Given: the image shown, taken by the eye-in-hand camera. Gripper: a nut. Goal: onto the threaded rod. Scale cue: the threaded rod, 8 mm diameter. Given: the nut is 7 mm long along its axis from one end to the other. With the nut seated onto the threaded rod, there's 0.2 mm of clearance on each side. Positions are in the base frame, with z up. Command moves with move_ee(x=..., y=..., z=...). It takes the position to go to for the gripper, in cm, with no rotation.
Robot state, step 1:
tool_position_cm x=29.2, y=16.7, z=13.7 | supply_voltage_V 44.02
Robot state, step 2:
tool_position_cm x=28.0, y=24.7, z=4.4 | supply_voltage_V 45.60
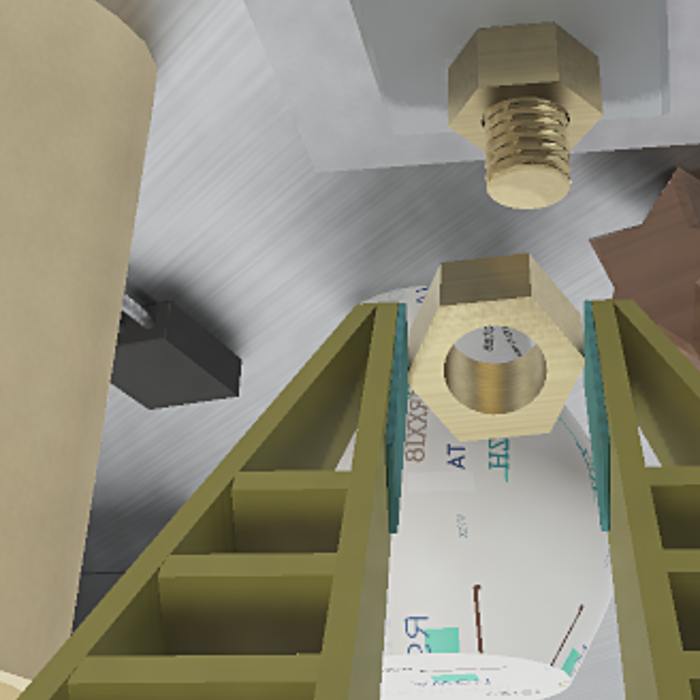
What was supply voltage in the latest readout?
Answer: 45.60 V
